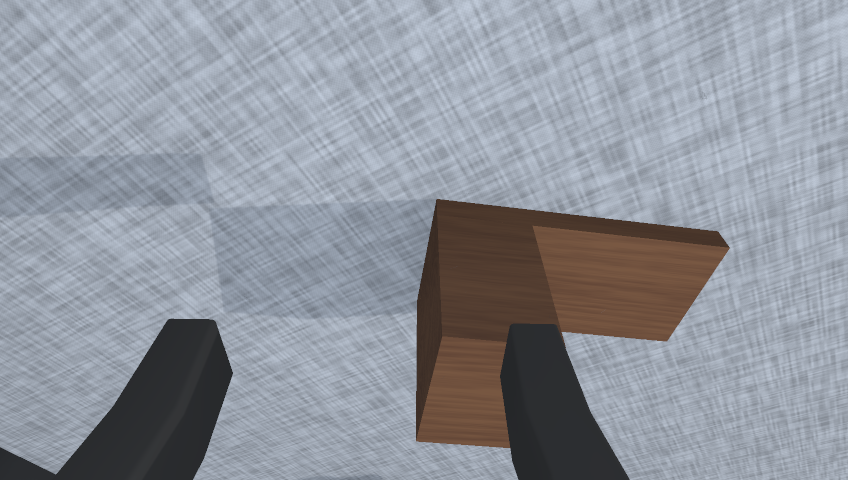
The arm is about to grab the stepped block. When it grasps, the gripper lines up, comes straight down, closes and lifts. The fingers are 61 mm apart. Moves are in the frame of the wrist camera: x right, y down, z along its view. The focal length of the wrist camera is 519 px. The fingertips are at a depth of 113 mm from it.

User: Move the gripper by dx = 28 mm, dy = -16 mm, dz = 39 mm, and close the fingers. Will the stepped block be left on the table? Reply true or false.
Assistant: false

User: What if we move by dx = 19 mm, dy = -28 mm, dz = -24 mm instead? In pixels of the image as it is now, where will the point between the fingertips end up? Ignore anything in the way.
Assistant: (460, 217)

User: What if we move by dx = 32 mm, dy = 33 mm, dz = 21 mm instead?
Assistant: (498, 461)

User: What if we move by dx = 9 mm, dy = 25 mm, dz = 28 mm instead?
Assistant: (411, 418)

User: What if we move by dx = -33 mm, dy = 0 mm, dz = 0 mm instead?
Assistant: (216, 350)

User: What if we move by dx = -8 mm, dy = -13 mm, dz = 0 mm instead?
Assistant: (327, 291)

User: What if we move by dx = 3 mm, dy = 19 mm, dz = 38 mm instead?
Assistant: (391, 389)

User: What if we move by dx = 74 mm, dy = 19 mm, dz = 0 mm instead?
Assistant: (703, 438)
